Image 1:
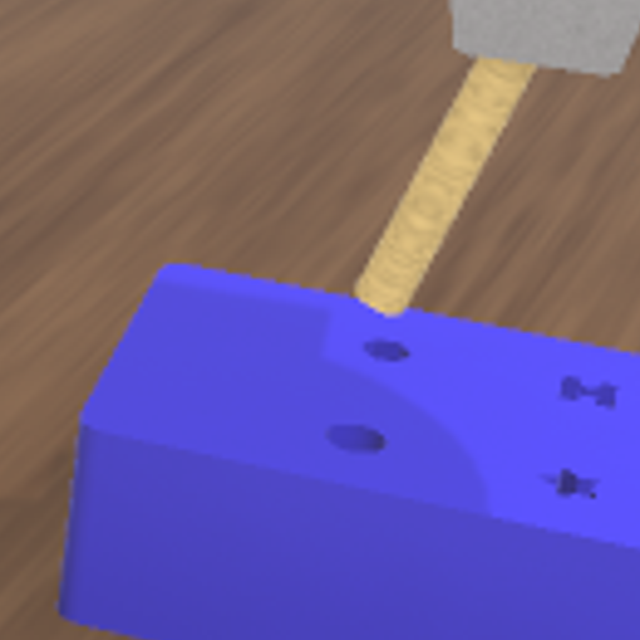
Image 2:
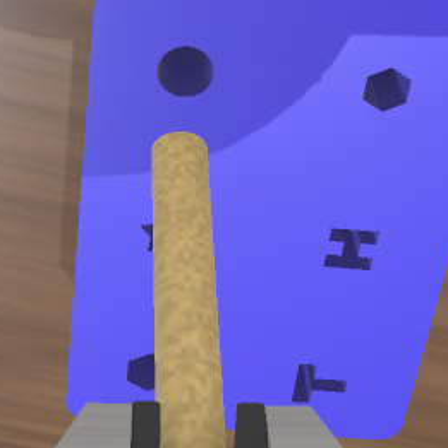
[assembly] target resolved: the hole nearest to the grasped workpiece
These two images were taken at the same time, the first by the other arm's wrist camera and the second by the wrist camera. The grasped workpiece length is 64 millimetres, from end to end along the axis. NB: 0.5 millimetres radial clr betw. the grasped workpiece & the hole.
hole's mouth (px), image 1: [355, 438]
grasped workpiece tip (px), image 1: [378, 300]
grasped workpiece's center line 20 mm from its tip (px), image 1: [458, 153]
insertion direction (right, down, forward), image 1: [-0.07, 0.93, 0.36]
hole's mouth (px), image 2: [185, 72]
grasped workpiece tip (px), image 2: [179, 150]
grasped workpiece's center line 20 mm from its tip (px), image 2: [185, 308]
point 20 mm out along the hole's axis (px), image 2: [187, 158]
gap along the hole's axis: 18.2 mm
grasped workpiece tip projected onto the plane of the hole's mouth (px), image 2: [178, 72]
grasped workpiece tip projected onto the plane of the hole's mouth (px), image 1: [355, 441]
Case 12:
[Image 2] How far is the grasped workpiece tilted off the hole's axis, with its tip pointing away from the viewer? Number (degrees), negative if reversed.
-17
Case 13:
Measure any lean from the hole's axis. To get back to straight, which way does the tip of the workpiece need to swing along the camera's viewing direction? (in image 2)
Away from the camera
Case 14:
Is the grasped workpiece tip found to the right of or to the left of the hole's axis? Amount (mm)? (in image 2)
0.9 mm left
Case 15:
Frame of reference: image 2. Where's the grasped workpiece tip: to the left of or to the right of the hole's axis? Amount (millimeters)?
0.9 mm left
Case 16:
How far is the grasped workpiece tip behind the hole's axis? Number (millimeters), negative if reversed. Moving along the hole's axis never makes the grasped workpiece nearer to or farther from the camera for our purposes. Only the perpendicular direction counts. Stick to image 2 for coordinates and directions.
0.0
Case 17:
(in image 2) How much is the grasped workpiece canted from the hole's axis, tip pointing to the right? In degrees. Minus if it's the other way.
-1
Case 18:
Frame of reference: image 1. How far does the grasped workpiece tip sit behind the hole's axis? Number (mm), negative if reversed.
-0.9
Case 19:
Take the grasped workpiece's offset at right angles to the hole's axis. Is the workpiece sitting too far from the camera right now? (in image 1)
No
